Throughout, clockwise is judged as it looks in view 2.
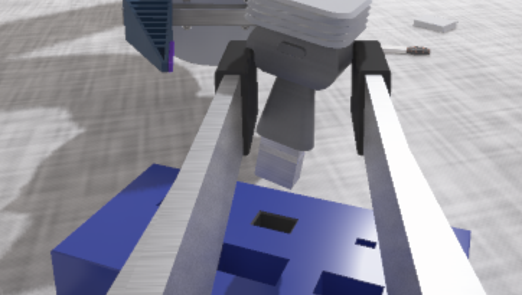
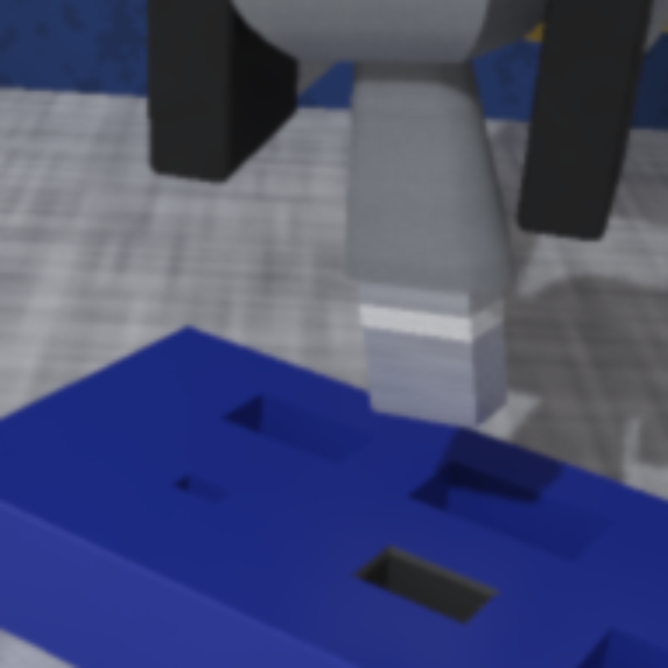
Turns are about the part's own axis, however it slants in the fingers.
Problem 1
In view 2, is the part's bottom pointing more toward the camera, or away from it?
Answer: Away
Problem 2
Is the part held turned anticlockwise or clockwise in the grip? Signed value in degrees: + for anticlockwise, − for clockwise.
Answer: -21.1
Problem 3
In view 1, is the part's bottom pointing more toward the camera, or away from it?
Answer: Away
